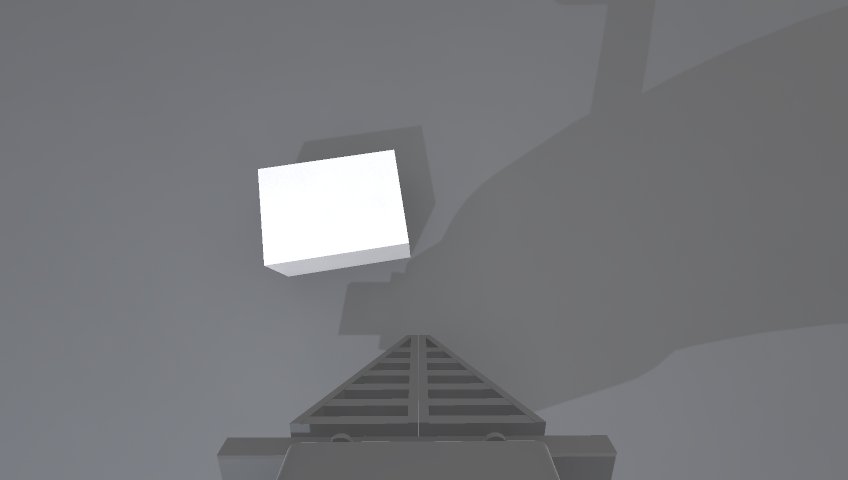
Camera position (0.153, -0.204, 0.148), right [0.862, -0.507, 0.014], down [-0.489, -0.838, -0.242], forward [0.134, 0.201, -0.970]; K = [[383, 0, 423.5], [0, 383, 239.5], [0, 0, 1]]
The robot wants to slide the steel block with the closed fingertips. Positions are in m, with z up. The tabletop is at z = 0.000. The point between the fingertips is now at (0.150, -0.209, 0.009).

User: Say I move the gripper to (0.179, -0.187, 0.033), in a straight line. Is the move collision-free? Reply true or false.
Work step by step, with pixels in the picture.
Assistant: Path of the gripper's tip: (418, 352) to (462, 242)
Height above the table: 0.009 m to 0.033 m
Nothing is in the way.
Answer: true
